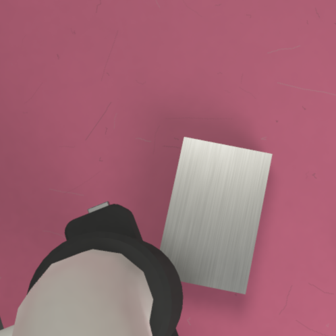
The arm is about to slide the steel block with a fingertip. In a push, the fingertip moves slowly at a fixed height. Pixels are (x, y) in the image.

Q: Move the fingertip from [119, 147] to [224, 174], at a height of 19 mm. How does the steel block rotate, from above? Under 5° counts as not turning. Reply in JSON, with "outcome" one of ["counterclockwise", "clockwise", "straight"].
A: {"outcome": "clockwise"}
